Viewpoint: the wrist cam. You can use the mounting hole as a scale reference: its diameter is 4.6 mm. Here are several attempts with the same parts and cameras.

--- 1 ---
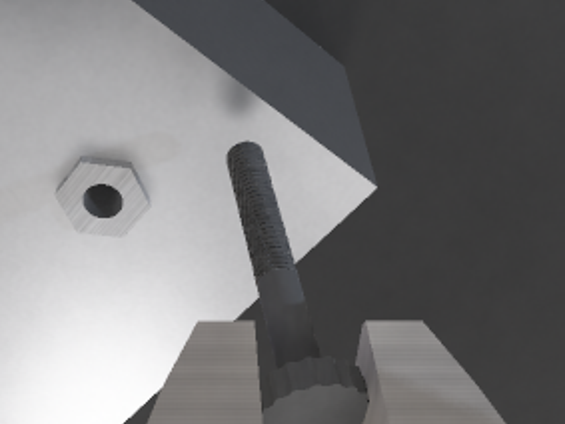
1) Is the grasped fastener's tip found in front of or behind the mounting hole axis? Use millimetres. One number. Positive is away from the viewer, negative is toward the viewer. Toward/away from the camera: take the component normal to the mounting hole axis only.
-9.5
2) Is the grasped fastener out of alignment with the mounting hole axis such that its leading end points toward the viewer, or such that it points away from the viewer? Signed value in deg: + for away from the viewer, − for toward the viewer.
-8.7
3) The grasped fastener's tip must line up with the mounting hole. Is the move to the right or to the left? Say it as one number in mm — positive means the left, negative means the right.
+15.1
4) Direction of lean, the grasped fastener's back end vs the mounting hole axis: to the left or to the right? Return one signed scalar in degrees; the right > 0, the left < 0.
+8.3
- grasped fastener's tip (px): (244,155)
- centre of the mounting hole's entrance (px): (102,201)
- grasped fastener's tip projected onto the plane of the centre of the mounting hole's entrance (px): (242,132)
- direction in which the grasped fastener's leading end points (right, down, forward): [-0.14, -0.79, 0.60]

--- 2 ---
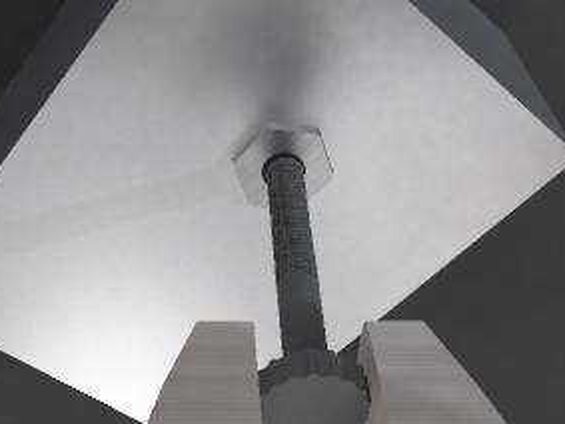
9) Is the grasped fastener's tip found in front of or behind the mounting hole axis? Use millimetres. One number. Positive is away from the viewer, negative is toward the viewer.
0.0
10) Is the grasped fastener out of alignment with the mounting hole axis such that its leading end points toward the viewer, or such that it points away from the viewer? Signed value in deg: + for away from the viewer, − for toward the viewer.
-3.6
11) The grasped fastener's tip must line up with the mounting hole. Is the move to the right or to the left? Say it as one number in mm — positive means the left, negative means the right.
+0.1
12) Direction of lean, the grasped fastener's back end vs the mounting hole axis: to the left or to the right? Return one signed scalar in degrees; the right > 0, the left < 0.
-0.9
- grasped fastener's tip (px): (284,172)
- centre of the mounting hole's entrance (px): (283,171)
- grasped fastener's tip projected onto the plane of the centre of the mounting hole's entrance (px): (284,171)
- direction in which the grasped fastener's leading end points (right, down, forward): [0.00, -0.74, 0.67]

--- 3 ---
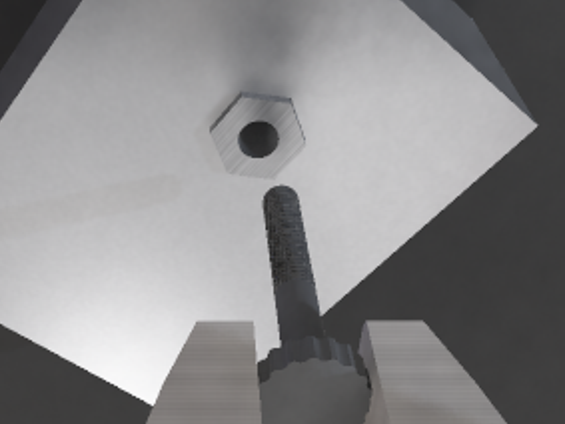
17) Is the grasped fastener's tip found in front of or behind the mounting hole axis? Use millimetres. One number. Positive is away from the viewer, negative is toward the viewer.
+3.8
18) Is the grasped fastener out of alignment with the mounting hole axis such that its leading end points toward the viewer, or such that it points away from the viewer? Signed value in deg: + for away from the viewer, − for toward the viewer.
+2.8
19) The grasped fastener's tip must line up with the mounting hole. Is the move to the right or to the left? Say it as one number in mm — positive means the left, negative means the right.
+1.6
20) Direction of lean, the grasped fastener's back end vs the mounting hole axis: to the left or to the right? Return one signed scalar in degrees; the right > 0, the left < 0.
+0.6
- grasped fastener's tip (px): (280,200)
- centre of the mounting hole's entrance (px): (258,139)
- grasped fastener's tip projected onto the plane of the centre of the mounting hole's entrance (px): (275,167)
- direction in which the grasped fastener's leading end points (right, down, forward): [0.00, -0.64, 0.77]

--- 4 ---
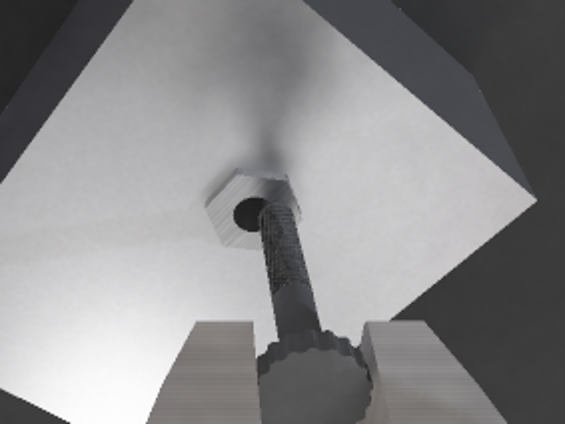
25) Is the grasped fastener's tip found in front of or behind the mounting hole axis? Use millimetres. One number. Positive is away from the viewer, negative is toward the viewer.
+0.5
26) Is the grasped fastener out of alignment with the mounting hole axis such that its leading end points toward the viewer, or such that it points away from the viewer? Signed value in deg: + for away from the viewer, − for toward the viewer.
+8.5
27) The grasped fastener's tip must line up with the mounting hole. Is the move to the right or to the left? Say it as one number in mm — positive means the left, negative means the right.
+2.4
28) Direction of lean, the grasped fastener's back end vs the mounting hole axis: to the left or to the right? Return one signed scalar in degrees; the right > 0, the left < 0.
+1.9
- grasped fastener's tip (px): (276,218)
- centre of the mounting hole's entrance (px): (254,214)
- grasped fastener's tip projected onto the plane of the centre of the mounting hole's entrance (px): (275,215)
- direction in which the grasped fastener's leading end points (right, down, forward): [-0.01, -0.57, 0.82]

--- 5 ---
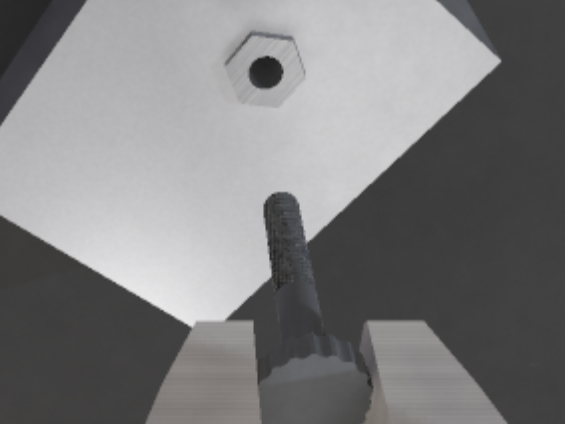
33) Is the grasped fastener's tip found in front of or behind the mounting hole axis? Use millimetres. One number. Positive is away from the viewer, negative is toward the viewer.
+1.2
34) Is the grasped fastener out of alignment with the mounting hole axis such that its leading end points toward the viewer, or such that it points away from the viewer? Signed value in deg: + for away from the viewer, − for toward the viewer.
+5.9
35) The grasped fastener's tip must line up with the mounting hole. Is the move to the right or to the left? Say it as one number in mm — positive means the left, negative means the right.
-0.3
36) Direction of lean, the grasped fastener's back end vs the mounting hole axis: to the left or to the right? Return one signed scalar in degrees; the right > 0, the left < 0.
+1.1
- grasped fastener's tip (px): (280,207)
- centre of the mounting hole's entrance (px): (265,73)
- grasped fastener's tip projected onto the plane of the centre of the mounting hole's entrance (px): (265,82)
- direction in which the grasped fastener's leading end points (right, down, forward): [0.00, -0.61, 0.79]

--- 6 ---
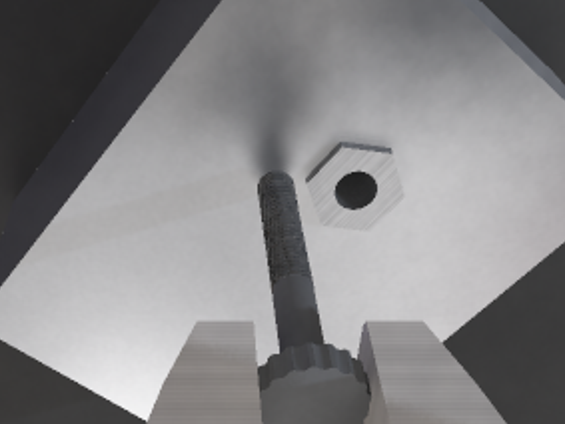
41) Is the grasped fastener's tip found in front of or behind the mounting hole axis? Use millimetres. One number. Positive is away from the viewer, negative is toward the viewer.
-3.5
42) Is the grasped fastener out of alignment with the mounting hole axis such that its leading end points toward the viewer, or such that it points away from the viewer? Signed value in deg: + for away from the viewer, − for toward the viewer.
-5.1
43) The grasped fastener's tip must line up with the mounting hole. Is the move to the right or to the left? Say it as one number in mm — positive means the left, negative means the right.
-8.2
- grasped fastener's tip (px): (275,185)
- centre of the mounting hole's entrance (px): (355,190)
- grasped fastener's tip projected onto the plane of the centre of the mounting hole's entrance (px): (274,182)
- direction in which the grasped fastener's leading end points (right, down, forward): [-0.02, -0.69, 0.72]
